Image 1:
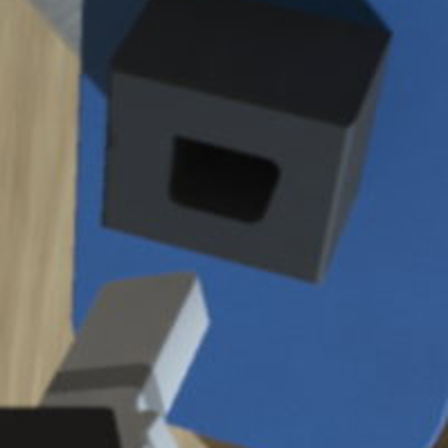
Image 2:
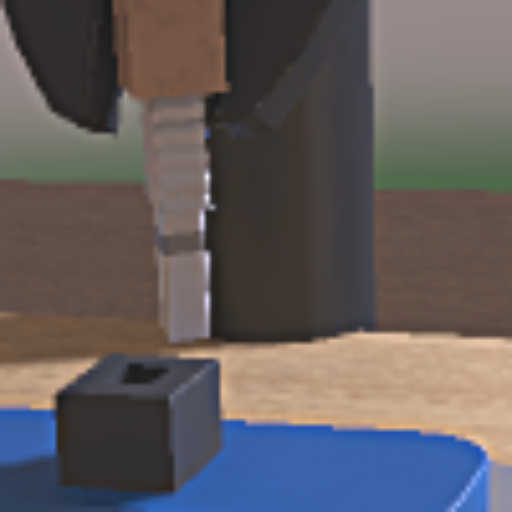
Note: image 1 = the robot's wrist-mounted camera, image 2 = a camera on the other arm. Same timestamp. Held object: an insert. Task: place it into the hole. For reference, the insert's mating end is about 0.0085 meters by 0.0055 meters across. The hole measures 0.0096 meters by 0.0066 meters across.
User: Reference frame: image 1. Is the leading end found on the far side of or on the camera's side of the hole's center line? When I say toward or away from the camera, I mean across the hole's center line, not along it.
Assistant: far side
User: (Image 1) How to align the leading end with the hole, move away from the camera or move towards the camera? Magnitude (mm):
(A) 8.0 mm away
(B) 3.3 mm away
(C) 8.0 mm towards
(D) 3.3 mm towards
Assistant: C
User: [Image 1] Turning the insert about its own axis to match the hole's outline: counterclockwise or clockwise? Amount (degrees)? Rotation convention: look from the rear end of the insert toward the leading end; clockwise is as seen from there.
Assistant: 27.4° clockwise
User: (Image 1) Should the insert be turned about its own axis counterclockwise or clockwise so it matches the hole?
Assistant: clockwise
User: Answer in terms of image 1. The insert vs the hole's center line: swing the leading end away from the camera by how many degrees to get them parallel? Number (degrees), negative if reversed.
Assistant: -0.9
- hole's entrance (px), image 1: (217, 181)
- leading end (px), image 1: (160, 302)
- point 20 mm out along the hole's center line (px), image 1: (133, 350)
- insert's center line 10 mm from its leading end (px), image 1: (118, 385)
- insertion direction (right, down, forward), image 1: [0.35, -0.71, 0.61]
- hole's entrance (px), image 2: (137, 374)
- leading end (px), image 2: (186, 332)
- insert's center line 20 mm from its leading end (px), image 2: (176, 176)
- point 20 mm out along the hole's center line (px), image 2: (128, 223)
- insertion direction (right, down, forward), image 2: [0.06, 0.94, 0.33]
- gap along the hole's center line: 6.5 mm
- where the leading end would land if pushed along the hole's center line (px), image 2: (189, 381)
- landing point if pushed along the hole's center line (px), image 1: (185, 252)
